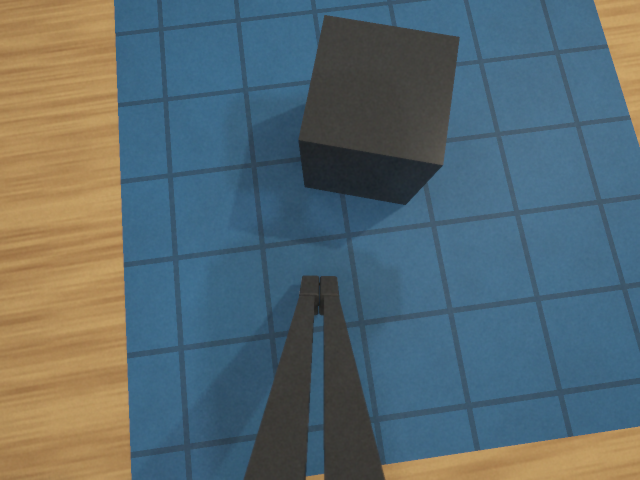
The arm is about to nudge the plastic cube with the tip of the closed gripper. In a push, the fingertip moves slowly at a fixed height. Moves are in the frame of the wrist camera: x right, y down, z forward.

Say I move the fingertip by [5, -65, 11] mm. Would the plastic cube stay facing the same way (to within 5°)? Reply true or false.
false
